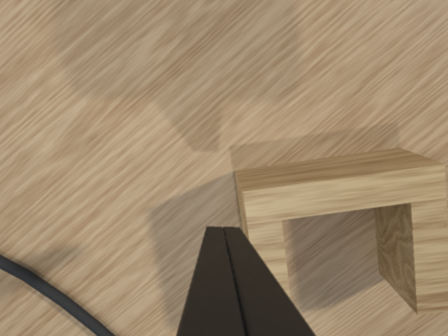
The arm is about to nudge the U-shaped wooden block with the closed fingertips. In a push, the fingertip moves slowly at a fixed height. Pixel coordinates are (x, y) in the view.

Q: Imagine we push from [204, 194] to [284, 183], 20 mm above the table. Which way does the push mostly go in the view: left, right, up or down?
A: right

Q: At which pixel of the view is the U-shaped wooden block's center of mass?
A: [333, 220]

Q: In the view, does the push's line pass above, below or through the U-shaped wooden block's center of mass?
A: Above it

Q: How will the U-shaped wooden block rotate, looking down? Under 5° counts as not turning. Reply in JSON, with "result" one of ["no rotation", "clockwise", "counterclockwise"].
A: {"result": "clockwise"}
